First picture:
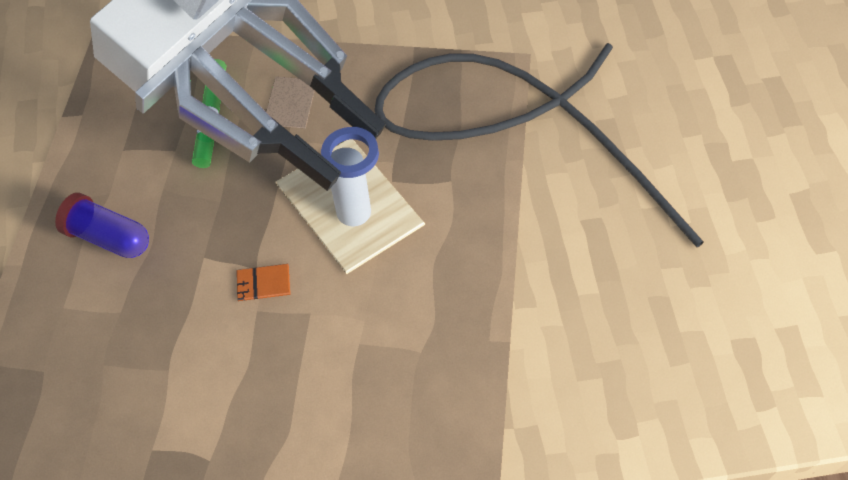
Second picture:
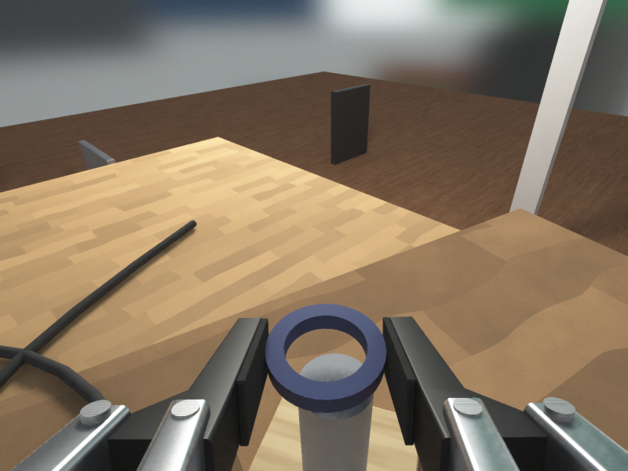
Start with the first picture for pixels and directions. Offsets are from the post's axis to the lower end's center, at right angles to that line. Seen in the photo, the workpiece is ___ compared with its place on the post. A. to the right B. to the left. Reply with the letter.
A
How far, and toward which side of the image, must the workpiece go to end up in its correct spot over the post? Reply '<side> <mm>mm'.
left 4.1mm
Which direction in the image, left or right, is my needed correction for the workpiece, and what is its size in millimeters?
Left, 4.1 mm
